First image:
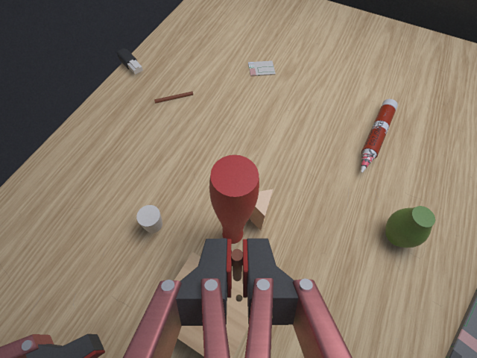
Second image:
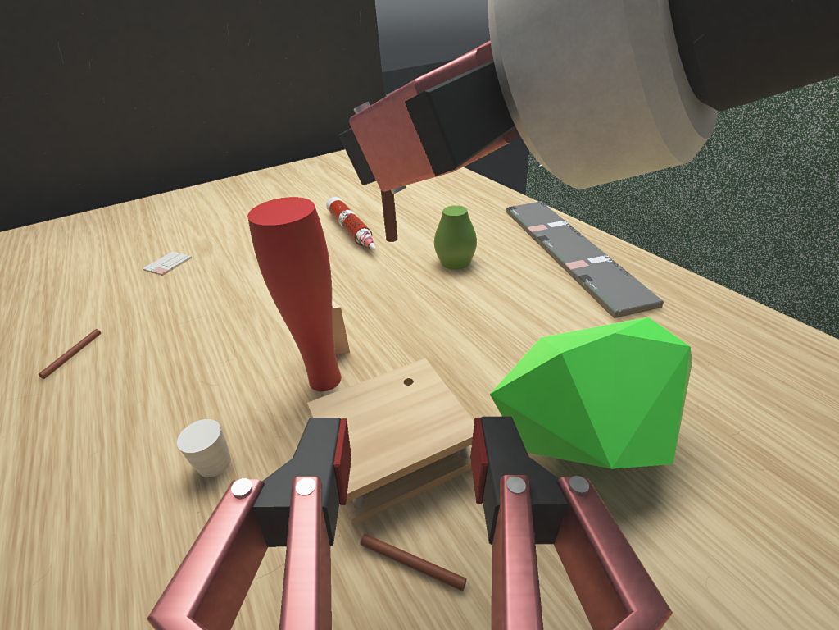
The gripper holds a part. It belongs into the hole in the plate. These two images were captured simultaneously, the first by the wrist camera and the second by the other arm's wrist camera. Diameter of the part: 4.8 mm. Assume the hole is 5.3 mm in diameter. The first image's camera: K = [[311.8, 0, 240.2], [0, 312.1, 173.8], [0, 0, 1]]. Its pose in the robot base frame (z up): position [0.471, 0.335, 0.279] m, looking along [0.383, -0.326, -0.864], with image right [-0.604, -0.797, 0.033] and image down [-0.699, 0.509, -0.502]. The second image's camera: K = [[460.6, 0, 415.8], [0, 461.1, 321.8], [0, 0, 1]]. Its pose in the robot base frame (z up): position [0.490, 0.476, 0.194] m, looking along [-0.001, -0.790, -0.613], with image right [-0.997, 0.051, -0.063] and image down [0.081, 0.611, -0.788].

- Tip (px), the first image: (237, 276)
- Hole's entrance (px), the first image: (239, 298)
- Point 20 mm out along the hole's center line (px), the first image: (239, 293)
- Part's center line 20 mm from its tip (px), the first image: (237, 268)
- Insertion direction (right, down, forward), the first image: [-0.03, 0.50, 0.86]
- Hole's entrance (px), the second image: (408, 381)
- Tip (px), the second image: (392, 239)
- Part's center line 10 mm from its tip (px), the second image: (389, 216)
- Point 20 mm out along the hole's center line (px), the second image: (405, 352)
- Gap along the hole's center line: 84.0 mm
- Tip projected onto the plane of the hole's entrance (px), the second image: (407, 387)
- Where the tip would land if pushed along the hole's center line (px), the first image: (234, 300)
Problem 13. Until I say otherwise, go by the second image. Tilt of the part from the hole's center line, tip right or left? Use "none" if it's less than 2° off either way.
none
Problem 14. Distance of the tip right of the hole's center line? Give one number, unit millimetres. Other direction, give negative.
-0.7
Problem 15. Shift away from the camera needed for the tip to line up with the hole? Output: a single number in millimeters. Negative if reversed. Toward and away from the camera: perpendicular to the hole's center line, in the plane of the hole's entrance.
3.9
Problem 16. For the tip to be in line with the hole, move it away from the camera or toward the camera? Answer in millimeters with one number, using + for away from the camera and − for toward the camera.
3.9
